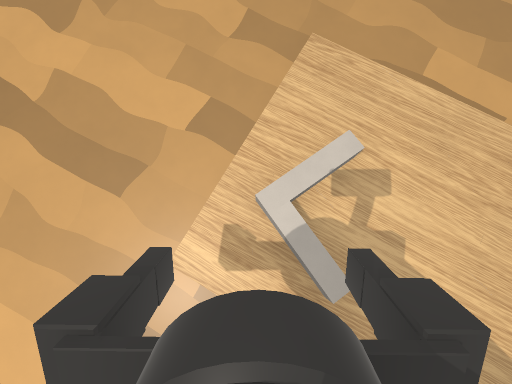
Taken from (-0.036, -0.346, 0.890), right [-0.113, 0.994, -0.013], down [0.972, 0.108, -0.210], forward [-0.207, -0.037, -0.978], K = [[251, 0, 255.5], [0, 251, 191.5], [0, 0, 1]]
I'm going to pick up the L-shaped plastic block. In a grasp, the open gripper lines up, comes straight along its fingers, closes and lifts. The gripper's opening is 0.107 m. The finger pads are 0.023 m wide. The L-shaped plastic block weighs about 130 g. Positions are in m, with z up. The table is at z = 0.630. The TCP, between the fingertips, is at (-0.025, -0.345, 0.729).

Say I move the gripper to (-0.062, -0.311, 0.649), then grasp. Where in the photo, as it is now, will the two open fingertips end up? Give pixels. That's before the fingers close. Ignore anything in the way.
(242, 222) and (355, 223)

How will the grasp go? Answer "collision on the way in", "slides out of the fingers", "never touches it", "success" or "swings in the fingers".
success

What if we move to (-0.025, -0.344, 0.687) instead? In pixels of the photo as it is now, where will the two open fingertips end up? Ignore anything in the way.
(192, 260) and (329, 261)

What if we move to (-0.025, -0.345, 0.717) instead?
(178, 262) and (340, 264)
